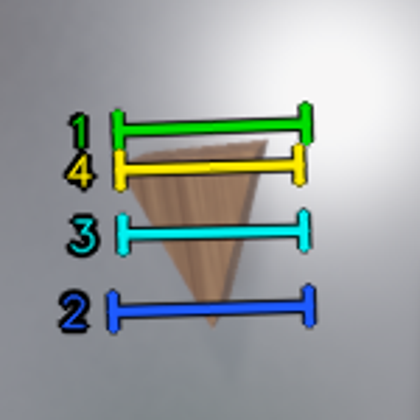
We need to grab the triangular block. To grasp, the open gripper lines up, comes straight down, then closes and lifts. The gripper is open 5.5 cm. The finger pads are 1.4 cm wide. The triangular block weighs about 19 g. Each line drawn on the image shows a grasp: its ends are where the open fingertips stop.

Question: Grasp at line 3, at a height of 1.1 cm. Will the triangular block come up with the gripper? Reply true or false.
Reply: true
